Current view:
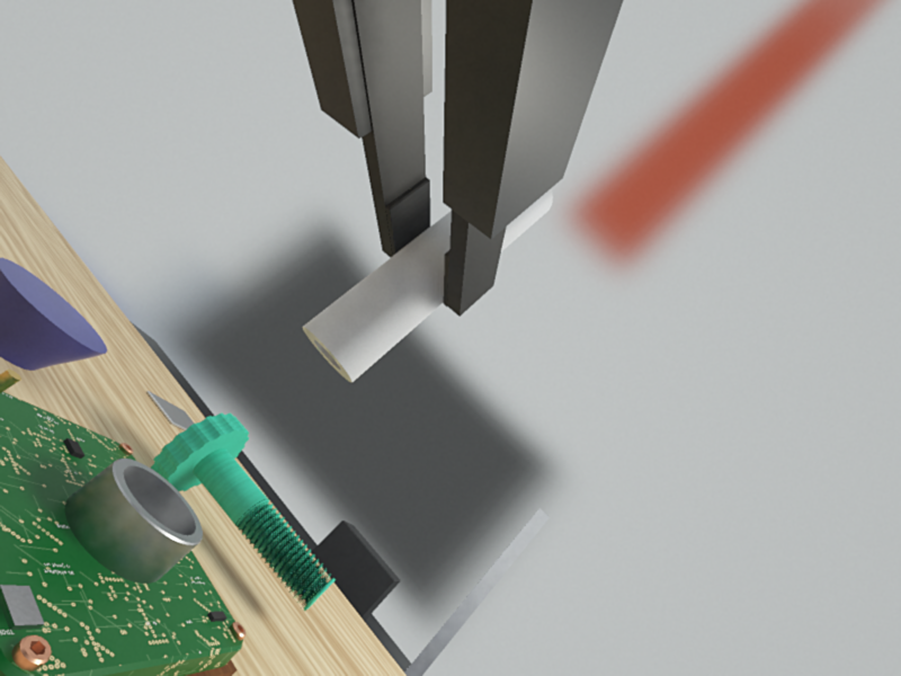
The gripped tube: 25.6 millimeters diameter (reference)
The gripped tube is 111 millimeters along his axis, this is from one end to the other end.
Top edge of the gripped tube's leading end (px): (302, 327)
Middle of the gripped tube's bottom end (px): (327, 355)
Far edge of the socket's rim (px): (173, 490)
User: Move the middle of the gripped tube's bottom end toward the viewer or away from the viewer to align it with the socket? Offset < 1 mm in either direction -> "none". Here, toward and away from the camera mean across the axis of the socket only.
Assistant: Away
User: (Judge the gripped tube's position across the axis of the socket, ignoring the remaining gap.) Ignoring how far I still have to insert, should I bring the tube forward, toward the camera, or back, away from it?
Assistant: I should bring it back.
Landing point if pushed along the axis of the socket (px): (154, 498)
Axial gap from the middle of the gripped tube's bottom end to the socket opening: 66.2 mm
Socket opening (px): (161, 499)
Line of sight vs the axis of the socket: 73 deg
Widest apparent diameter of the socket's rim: 94 px
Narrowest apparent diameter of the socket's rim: 34 px
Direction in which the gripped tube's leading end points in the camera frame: [-0.70, 0.64, -0.32]
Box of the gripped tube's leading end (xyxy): [302, 326, 352, 382]
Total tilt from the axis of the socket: 0 deg
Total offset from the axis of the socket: 3.6 mm
